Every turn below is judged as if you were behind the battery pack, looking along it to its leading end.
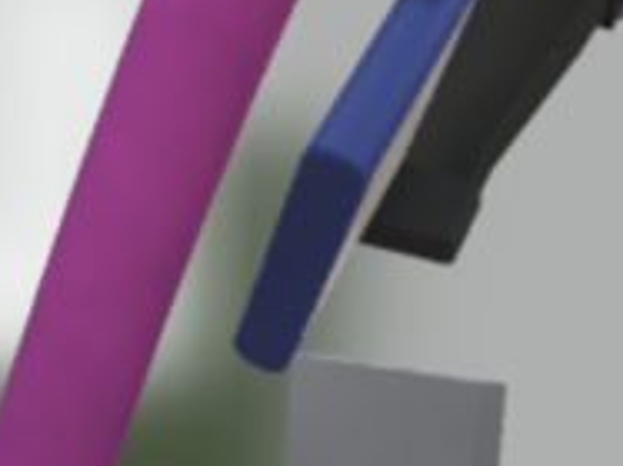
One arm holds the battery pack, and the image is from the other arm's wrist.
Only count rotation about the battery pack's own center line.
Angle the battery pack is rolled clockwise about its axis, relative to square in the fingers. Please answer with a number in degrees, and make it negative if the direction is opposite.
-22
